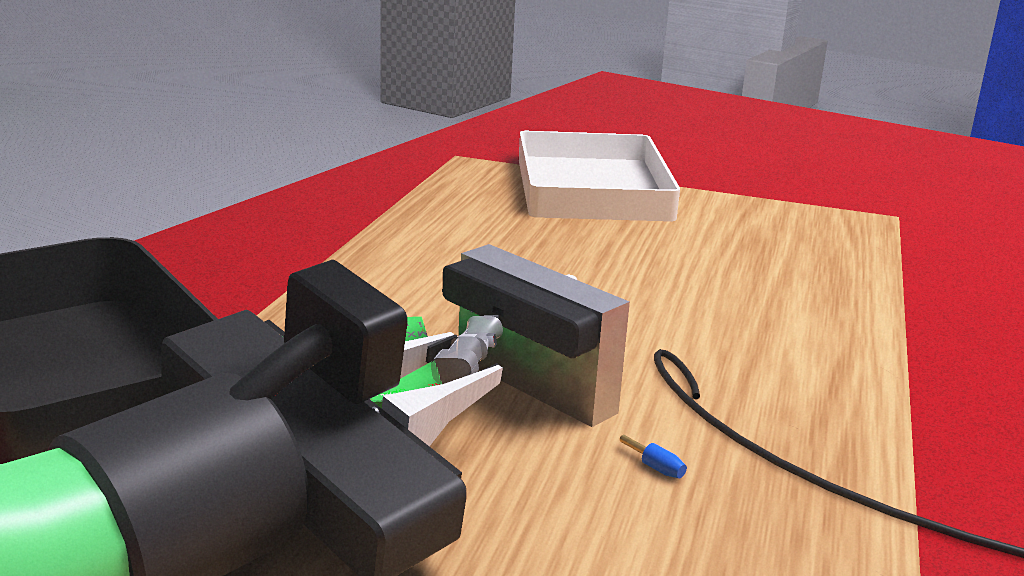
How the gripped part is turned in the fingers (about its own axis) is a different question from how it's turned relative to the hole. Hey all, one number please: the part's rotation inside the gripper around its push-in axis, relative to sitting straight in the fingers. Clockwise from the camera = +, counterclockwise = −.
-19°

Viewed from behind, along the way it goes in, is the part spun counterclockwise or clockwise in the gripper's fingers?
counterclockwise

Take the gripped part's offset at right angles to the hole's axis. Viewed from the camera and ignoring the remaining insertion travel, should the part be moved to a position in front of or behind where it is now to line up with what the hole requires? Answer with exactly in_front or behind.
in_front

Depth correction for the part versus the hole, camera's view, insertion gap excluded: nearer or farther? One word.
nearer

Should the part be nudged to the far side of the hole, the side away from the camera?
No

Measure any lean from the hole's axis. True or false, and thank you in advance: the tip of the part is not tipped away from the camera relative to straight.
False

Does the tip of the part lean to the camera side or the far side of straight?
It leans to the far side, by 22°.

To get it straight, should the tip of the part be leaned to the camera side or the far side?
Lean it 22° to the camera side.

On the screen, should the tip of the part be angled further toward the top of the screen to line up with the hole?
No

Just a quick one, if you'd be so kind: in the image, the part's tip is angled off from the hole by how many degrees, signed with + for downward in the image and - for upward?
-16°

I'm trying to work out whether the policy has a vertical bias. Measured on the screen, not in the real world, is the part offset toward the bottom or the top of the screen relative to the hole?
Bottom

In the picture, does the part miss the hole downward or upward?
It misses downward in the picture.

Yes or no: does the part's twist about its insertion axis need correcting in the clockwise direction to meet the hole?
Yes

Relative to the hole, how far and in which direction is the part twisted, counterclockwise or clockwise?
It's twisted 10° counterclockwise.

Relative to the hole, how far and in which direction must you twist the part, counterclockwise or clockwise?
Twist it 10° clockwise.
